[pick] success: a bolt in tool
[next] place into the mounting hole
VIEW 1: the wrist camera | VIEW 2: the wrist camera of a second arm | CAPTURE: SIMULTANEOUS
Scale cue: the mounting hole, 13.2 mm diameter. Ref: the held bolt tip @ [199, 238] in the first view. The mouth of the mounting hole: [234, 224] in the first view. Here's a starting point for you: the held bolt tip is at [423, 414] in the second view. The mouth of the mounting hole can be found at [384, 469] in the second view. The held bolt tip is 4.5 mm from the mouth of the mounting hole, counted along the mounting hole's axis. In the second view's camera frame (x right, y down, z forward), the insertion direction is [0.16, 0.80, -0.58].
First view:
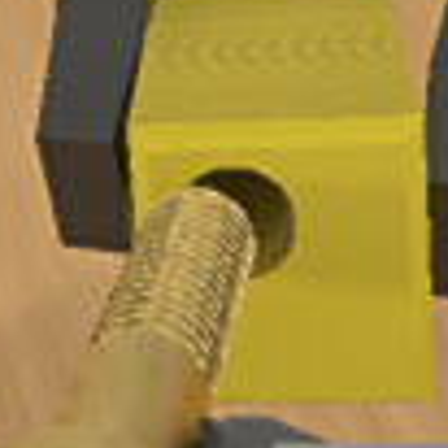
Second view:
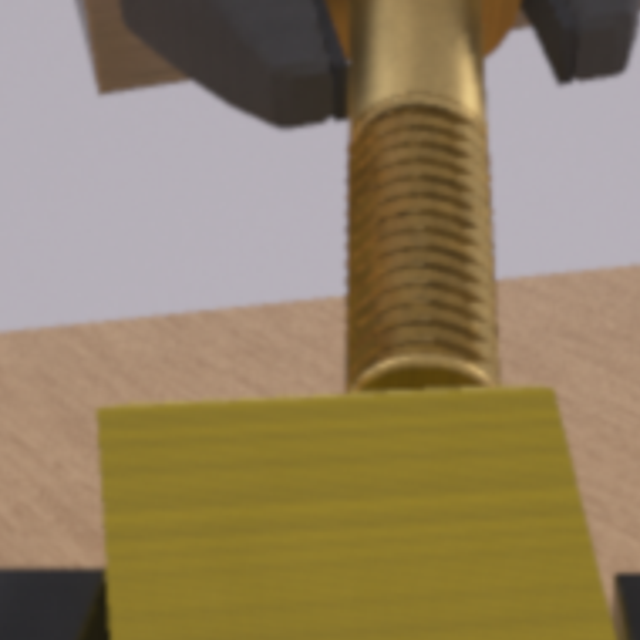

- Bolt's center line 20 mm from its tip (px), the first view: [162, 338]
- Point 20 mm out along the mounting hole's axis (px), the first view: [231, 321]
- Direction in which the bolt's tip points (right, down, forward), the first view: [0.24, -0.22, 0.95]
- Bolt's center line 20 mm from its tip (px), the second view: [419, 224]
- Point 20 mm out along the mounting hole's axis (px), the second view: [350, 273]
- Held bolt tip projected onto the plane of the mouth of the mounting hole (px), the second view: [432, 461]
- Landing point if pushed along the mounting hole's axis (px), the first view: [200, 219]
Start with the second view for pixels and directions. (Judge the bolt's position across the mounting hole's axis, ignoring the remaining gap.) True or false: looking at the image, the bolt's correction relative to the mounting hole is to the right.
False
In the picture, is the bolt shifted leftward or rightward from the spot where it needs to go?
It's shifted rightward.
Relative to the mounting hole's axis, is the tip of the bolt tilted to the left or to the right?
Left
